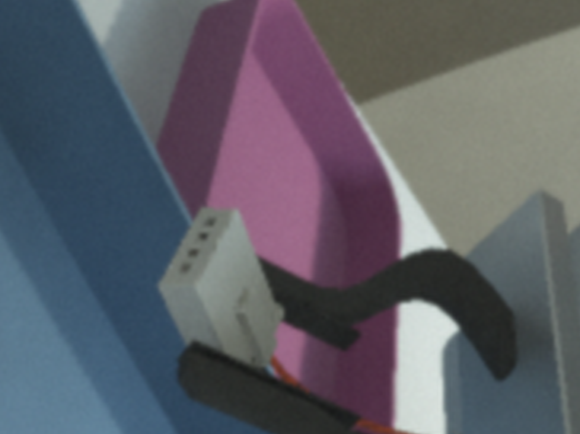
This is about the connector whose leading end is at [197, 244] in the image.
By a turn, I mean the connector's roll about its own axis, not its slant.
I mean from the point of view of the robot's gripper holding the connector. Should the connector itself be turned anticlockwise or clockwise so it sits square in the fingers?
clockwise
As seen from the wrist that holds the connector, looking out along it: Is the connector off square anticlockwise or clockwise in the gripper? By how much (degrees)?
17° anticlockwise
